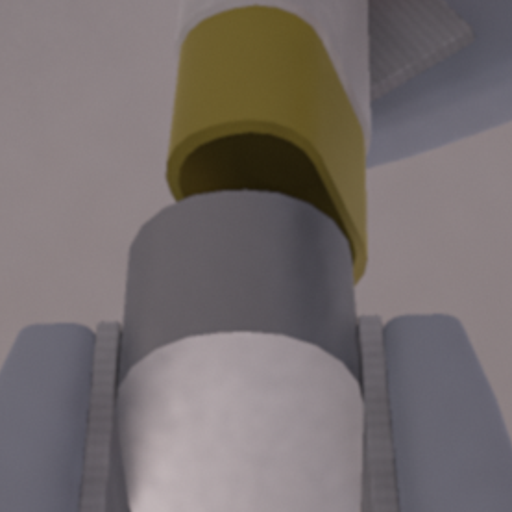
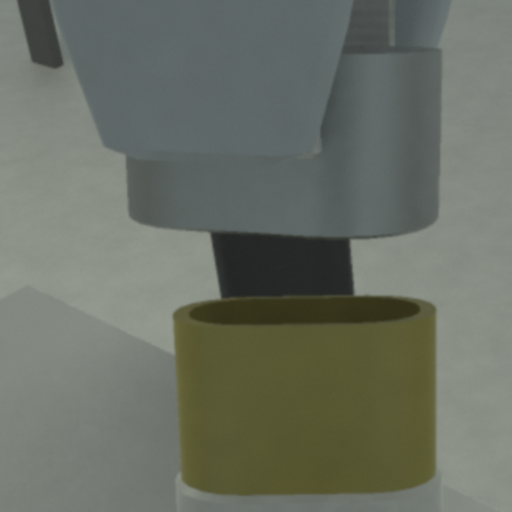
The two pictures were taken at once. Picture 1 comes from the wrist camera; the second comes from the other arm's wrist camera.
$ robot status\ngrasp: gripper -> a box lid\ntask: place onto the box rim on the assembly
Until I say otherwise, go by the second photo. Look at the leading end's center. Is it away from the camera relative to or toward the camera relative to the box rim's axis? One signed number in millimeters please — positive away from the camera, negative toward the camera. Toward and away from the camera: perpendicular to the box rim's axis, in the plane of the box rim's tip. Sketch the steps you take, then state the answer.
The second photo: leading end at (282, 216), box rim at (304, 310)
The first photo: leading end at (242, 312), box rim at (268, 219)
Let g be the gap along the axis, d the offset away from the second photo's camera, and s the offset to the right in the second photo
s ≈ -1.8 mm
In the second photo it looks 8.7 mm out along the axis: 0.98 g + 0.2 d = 8.7
In the first photo it looks -1.9 mm across the axis (right is positive): -0.91 d - 0.42 s = -1.9
Solving: g = 8.3 mm, d = 2.9 mm
Answer: 2.9
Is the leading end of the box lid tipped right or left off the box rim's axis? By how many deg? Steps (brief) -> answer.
Leading end at (282, 216)
10 mm back along its center line: (280, 107)
If it were straight, that would be at (279, 107)
The difference has a component of 1.6 px right
At about 11.01 px/mm, that's 1.6 / 11.01 = 0.1 mm
Its rear end leans asin(0.1 / 10) = 1° that way, so its leading end points left
Answer: left, 1°
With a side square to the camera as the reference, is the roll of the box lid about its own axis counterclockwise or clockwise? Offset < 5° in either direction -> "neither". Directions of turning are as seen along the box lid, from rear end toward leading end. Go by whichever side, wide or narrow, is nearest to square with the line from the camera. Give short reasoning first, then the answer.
Across its leading end, its midline runs from (143, 208) to (433, 226)
Square to the camera, that would run from (125, 218) to (437, 215)
So it's rolled about 22° clockwise
Answer: clockwise
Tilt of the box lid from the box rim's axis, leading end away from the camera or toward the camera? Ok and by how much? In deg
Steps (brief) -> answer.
If it were straight, the box lid would be seen about 83° from end-on
It's seen about 80° from end-on
Its rear end leans 83 - 80 = 3° toward the camera, so its leading end points away from the camera
Answer: away, 3°
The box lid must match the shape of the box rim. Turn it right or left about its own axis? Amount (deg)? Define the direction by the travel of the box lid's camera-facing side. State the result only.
right, 19°
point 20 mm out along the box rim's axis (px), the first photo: (260, 403)
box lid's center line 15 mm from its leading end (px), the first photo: (242, 455)
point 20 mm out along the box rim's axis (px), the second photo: (299, 88)
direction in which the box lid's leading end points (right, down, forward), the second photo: [0.00, 0.96, 0.28]
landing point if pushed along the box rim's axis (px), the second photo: (284, 304)
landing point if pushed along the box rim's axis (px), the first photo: (246, 241)
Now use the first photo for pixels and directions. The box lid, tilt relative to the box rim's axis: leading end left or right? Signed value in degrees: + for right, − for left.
-3
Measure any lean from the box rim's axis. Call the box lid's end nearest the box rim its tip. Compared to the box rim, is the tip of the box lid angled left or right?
Left.
